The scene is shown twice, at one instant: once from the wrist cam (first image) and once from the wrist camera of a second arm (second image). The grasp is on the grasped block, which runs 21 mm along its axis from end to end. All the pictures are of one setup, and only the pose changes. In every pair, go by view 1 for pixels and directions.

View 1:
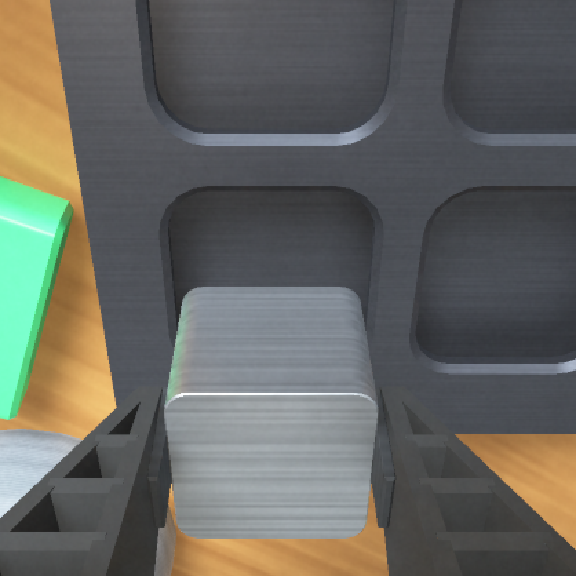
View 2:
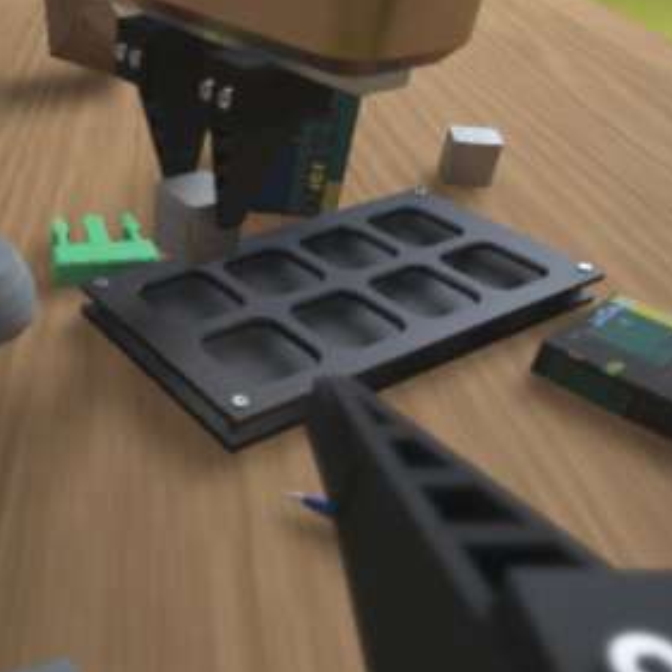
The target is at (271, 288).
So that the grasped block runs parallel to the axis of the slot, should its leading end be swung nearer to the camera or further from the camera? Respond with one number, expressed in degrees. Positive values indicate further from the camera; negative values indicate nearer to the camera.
0.0
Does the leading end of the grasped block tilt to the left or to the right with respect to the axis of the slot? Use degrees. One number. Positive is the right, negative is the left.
0.0
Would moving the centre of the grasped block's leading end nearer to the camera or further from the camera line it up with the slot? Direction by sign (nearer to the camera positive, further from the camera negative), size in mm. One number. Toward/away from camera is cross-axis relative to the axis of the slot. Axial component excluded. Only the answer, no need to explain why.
0.0
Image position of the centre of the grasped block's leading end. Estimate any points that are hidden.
(271, 359)

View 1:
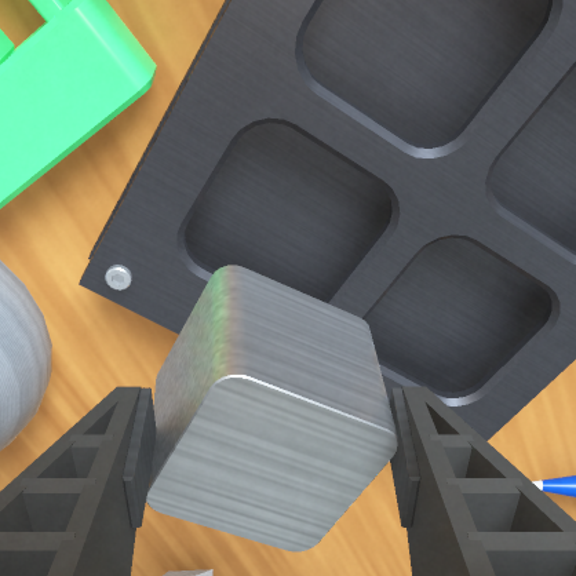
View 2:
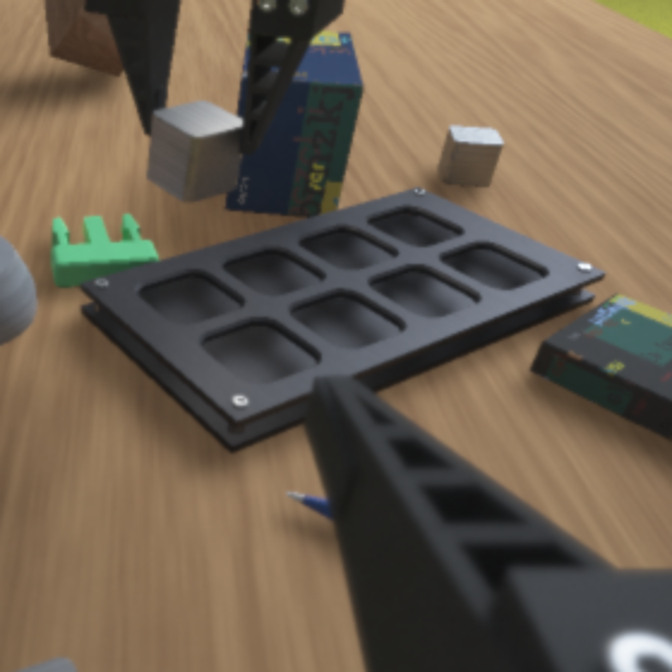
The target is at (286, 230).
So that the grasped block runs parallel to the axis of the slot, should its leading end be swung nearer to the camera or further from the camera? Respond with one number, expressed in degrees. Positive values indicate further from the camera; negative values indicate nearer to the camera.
1.7
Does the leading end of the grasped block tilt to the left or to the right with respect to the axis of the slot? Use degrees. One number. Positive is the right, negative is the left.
-3.1
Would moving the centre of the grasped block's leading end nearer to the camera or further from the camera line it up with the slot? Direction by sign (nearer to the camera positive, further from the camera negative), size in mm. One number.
-1.8
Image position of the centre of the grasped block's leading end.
(261, 357)

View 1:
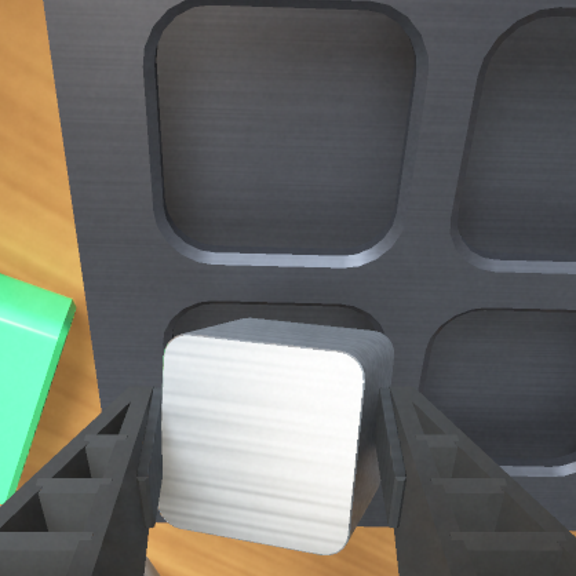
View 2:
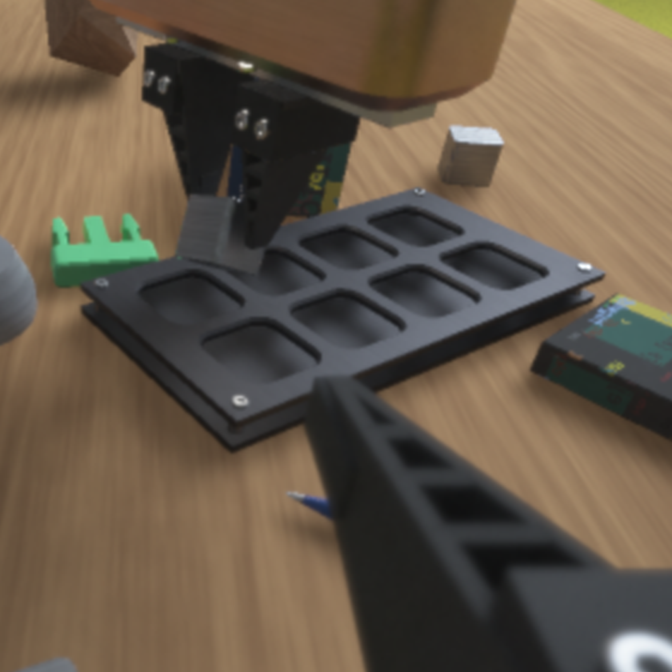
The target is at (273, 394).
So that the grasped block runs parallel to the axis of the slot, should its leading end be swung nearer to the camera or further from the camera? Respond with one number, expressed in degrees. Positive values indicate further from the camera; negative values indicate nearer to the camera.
-28.4
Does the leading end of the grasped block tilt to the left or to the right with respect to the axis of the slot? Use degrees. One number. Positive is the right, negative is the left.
16.0
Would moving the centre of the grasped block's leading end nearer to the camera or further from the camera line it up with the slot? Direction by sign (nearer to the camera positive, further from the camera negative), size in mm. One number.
-6.6
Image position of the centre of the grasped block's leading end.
(304, 407)

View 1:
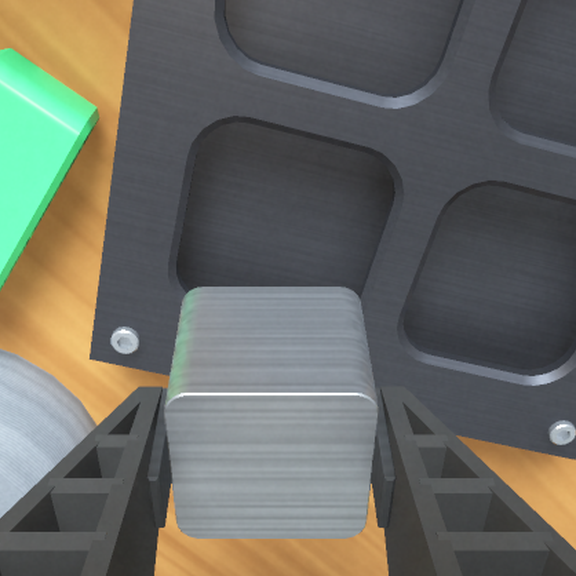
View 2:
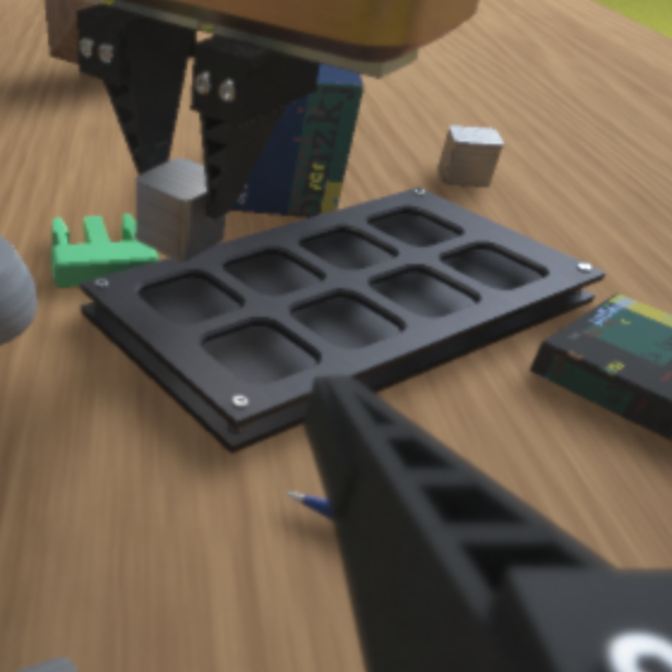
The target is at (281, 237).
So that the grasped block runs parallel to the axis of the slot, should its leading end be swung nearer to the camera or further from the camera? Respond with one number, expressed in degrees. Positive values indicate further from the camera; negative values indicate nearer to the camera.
3.6
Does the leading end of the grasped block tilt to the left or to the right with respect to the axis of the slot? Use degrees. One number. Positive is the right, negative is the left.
-0.9
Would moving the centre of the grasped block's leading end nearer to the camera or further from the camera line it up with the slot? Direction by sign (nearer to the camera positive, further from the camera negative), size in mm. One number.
6.9
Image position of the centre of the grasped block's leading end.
(271, 359)

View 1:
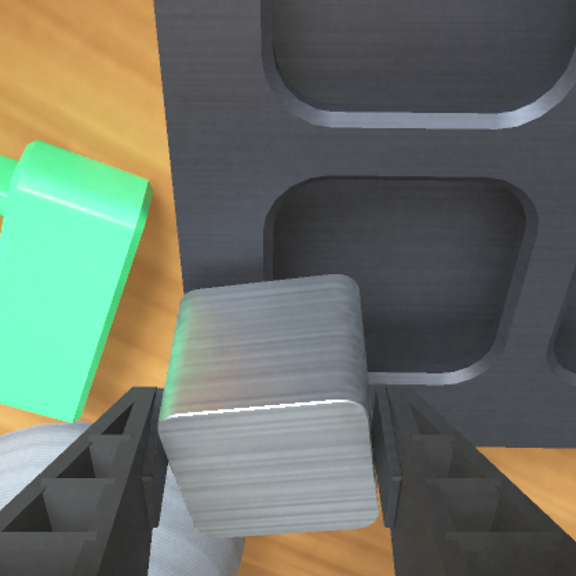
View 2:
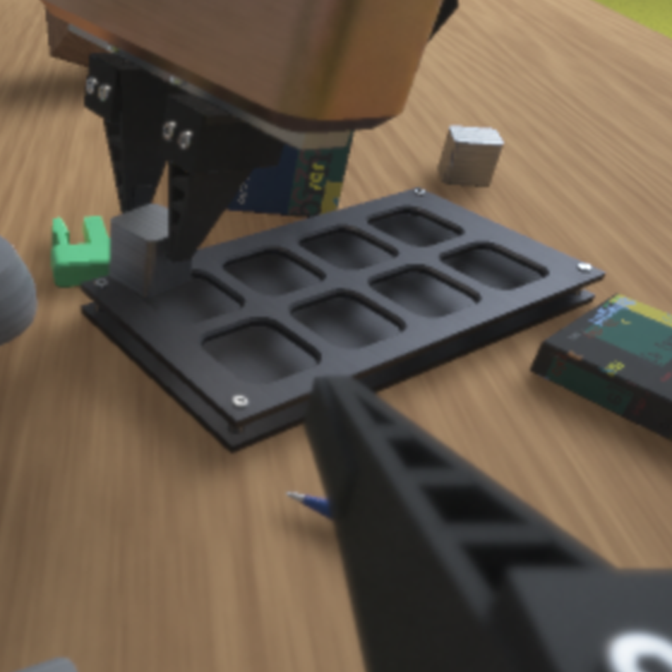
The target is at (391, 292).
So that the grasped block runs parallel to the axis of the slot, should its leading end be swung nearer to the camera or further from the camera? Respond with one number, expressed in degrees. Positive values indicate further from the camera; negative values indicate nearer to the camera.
0.0
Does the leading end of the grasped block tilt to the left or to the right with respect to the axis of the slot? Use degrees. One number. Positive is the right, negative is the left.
0.3
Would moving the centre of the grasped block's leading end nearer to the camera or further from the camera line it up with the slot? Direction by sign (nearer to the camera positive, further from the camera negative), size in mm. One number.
6.2
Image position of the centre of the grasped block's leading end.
(278, 349)

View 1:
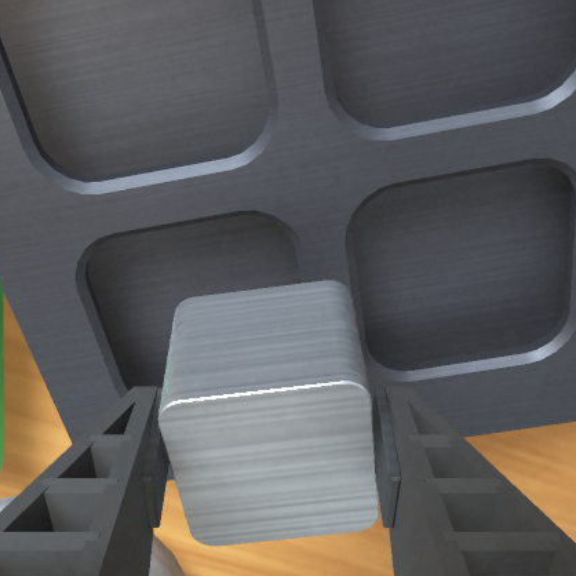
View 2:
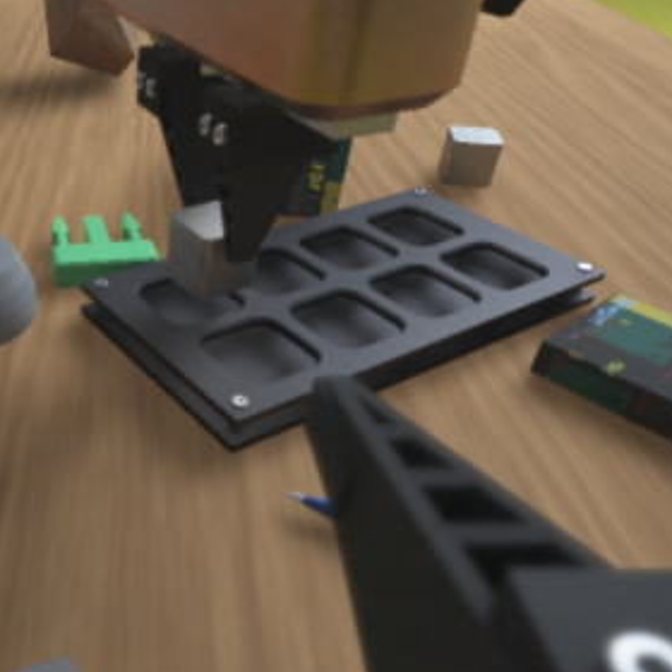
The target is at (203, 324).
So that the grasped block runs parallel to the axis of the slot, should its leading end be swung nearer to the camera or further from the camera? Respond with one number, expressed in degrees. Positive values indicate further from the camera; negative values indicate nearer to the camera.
0.0
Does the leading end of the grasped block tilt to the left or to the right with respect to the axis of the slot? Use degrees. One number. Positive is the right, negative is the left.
0.0
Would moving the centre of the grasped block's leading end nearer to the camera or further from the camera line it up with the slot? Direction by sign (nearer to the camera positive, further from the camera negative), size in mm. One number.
-1.9
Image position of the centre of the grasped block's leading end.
(271, 362)
